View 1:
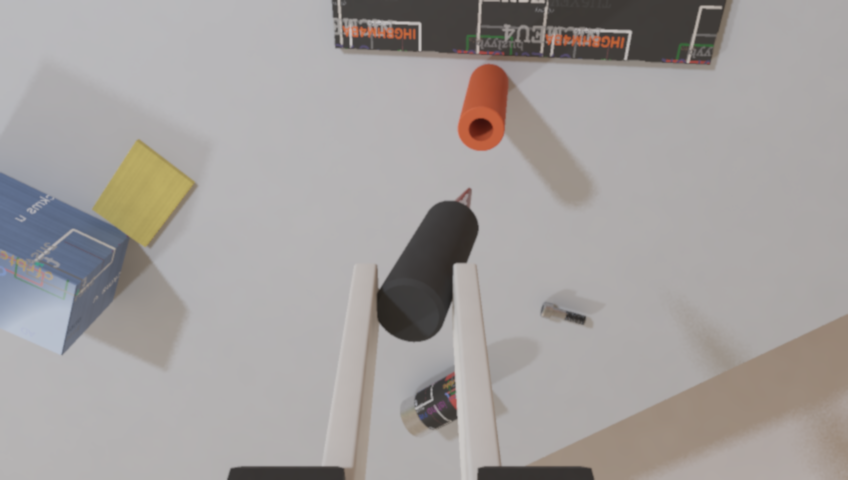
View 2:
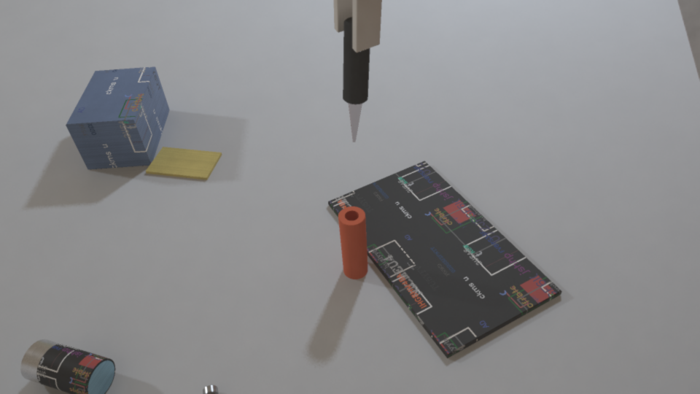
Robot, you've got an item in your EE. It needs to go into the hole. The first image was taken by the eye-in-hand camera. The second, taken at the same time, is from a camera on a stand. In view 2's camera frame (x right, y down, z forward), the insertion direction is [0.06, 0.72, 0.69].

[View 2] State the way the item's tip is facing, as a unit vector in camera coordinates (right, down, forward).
[-0.02, 0.81, 0.58]
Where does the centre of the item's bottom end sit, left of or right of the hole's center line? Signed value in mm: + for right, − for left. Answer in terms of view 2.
5
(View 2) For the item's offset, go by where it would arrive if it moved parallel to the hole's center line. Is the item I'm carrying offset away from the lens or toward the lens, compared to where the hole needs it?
It's offset away from the lens.
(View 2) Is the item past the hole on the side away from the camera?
Yes
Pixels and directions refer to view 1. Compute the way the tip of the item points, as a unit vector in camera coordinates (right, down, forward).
[0.23, -0.40, 0.89]
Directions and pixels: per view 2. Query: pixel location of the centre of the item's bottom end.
[354, 141]
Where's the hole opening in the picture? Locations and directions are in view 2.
[351, 215]
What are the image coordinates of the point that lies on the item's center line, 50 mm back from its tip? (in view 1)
[433, 262]
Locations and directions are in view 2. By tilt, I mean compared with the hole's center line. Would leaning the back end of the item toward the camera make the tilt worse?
No
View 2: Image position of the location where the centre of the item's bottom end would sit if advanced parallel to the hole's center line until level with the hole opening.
[358, 212]
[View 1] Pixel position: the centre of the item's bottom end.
[469, 190]
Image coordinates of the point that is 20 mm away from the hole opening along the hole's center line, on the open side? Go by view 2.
[350, 194]
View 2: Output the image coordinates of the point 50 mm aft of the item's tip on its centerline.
[356, 61]
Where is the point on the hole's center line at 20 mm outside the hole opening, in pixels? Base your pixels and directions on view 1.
[477, 150]
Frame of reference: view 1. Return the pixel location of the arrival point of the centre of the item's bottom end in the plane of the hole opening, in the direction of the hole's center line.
[482, 117]
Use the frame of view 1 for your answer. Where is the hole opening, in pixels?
[480, 129]
